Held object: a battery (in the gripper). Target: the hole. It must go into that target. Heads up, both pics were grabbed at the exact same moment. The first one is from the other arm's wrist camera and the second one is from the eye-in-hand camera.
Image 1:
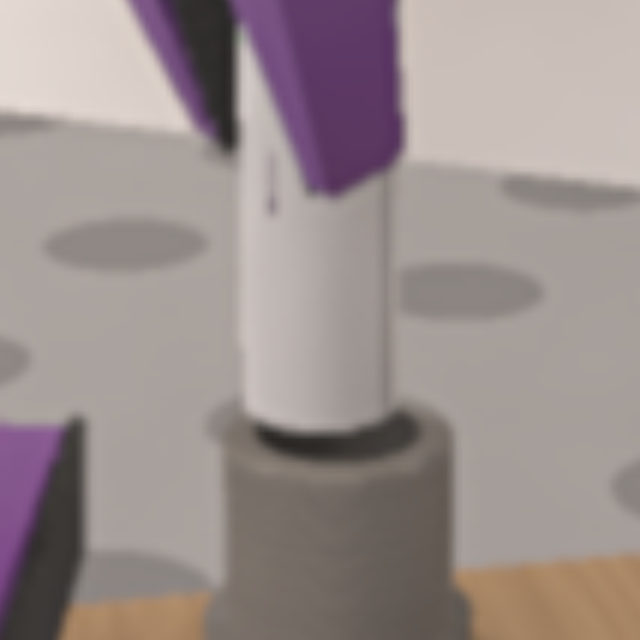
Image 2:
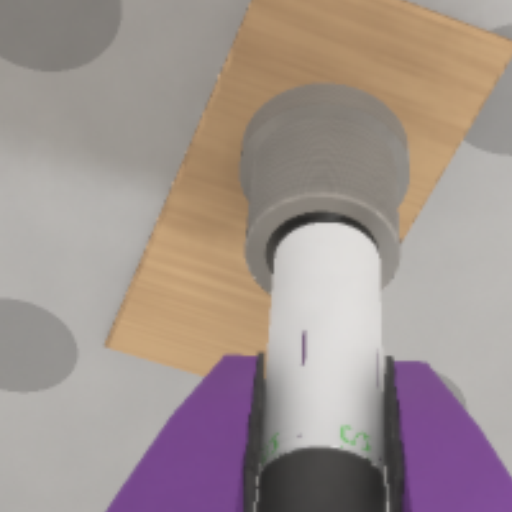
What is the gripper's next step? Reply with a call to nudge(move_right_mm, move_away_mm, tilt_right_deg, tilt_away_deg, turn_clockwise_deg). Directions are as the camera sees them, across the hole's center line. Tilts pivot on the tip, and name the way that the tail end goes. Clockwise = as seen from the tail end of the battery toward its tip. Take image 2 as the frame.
nudge(-0.7, 1.4, 0, 0, 0)
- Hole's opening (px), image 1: (338, 430)
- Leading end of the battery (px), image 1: (321, 404)
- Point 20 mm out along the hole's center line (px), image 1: (337, 225)
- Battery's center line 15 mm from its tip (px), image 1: (320, 250)
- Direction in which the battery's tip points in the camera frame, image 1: [0.00, 0.97, 0.25]
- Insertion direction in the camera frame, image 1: [0.00, 0.97, 0.25]
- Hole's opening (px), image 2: (322, 255)
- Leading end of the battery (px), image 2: (326, 261)
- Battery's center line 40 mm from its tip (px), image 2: (321, 500)
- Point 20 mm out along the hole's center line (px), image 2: (319, 360)
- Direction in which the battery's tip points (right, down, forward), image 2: [0.04, -0.61, 0.79]
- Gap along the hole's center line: 0.0026 m
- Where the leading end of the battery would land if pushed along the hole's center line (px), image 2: (327, 248)
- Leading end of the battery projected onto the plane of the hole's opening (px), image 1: (321, 431)
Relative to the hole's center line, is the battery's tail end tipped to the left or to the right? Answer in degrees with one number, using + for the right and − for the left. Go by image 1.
0
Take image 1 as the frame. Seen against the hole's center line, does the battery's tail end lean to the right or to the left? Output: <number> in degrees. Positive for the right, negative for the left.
0
